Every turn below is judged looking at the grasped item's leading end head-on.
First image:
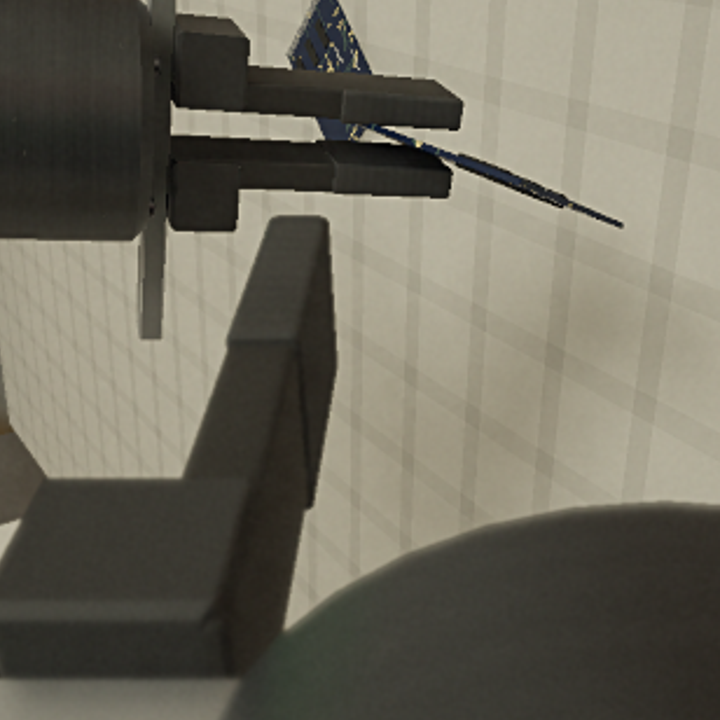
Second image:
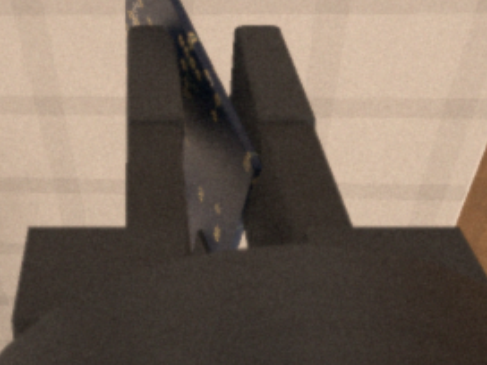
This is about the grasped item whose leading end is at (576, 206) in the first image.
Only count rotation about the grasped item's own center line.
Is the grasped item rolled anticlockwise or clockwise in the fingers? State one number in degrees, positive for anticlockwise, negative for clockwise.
-20
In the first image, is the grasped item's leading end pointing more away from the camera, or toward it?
Toward
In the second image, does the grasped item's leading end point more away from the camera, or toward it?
Away
